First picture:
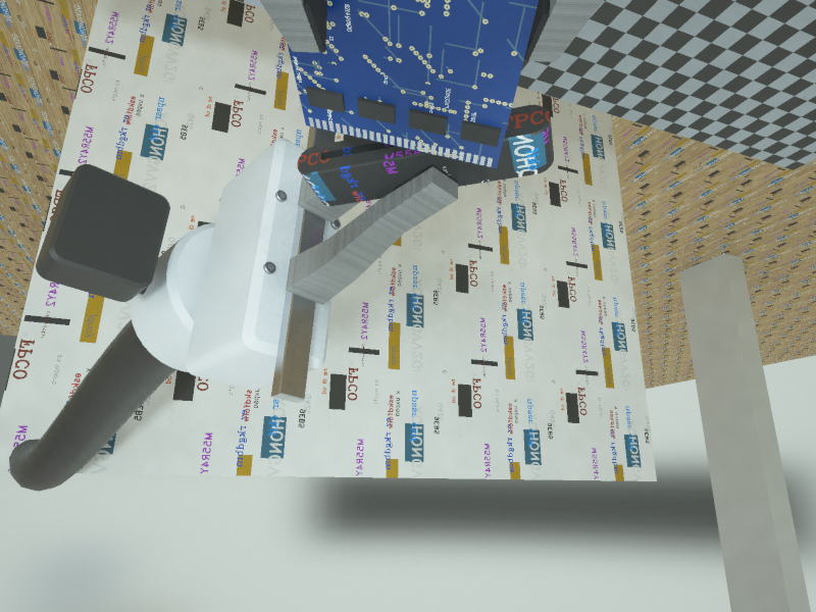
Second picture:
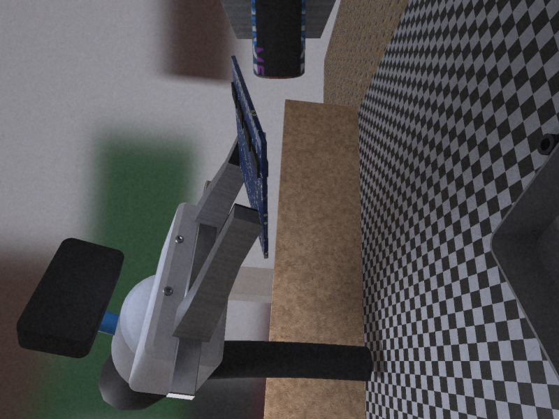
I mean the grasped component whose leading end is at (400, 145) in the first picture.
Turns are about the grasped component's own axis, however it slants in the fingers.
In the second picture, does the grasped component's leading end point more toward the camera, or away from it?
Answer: Toward

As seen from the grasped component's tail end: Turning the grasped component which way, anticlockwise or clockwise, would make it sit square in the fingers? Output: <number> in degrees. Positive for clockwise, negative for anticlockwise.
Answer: -13
